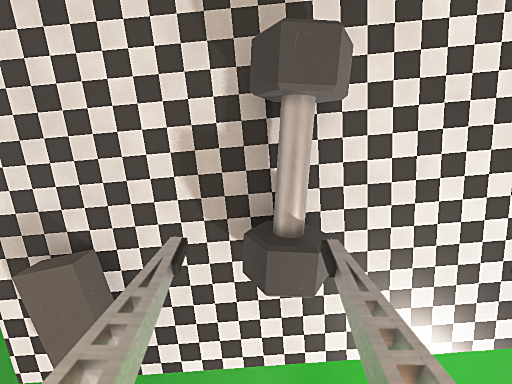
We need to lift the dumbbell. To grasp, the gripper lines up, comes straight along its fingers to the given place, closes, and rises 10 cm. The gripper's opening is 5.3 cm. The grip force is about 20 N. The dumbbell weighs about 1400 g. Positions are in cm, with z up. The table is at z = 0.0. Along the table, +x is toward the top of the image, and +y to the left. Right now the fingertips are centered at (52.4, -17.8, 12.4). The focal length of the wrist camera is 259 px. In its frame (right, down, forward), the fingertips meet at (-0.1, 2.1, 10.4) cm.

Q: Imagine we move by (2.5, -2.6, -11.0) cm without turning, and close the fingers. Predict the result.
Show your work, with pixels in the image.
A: Open fingertips: (254, 158) and (321, 159)
Their height above the table: 1.5 cm
Way in: clear.
The fingers overlap it by 2.8 cm from their tips.
Width at the pads: 2.4 cm
Once gripped, the pads press on it head-on.
Weight: about 1400 g
Center of mass: (293, 168)
The pads can hold that.
Answer: It's held firmly, and lifts cleanly.
